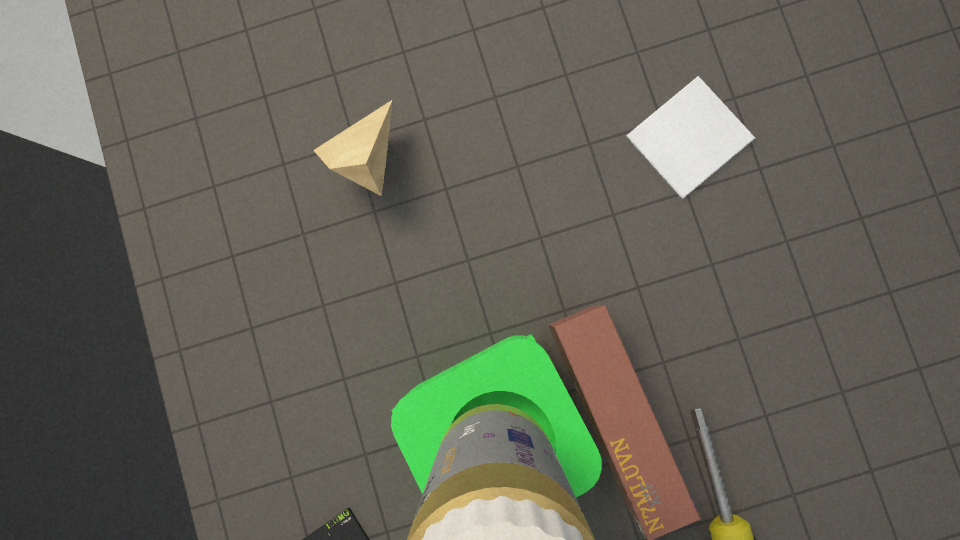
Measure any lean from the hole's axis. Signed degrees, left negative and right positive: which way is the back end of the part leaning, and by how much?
+2°

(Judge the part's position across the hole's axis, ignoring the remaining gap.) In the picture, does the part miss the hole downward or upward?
It misses upward in the picture.

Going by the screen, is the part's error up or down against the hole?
The error is up on the screen.

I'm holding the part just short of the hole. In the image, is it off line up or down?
up

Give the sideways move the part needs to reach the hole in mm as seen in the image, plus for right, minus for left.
+2.0 mm
